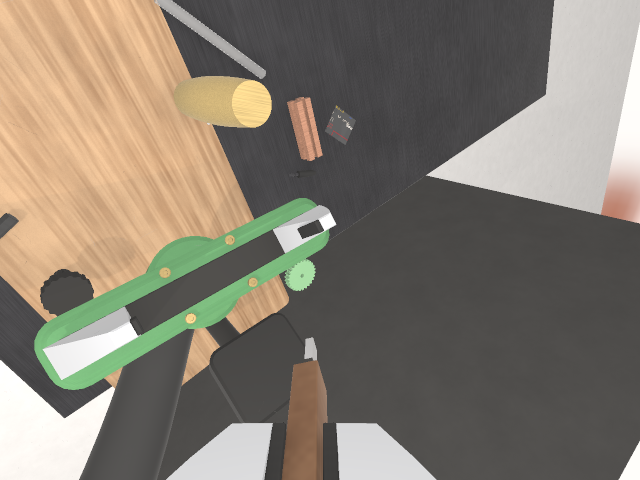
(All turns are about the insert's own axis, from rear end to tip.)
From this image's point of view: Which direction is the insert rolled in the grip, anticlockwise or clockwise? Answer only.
anticlockwise
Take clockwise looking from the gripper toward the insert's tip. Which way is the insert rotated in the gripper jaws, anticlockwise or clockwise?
anticlockwise
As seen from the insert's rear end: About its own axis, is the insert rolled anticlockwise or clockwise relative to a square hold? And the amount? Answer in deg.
14 degrees anticlockwise
